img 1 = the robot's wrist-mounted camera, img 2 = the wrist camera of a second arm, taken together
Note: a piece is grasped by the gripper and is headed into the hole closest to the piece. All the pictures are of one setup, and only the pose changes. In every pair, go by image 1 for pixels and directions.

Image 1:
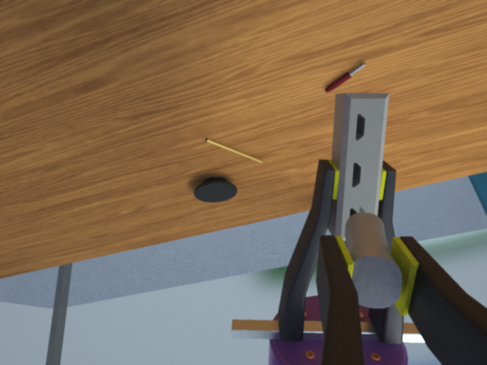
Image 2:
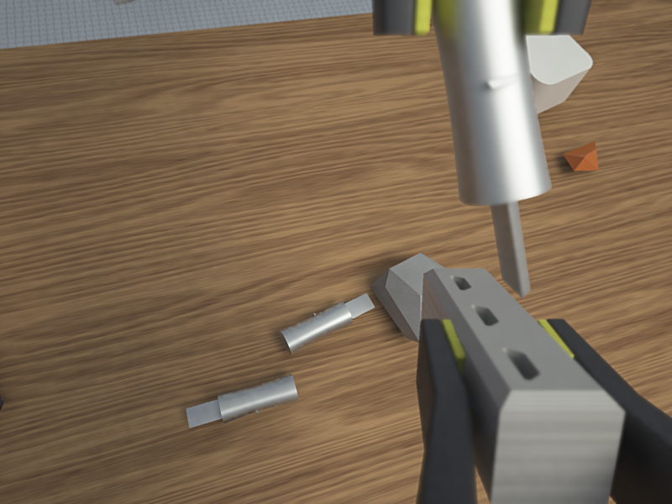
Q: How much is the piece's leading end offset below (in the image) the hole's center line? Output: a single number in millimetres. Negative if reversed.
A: -5.2

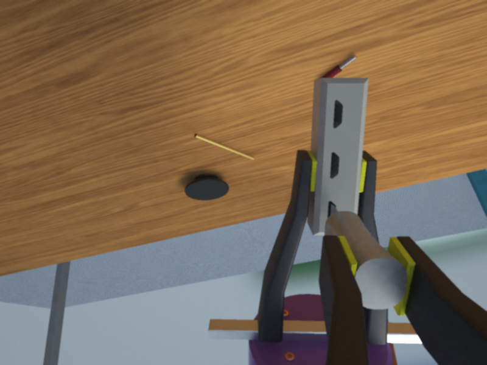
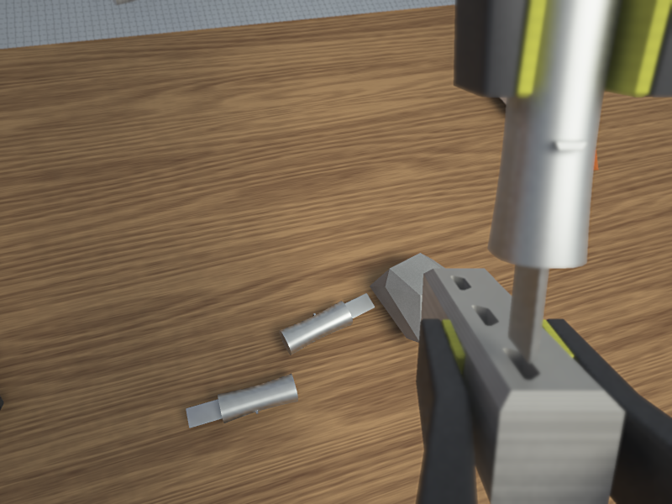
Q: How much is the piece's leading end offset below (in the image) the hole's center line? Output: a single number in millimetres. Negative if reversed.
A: 0.0
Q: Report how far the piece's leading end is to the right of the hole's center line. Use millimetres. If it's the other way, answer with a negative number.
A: 0.0
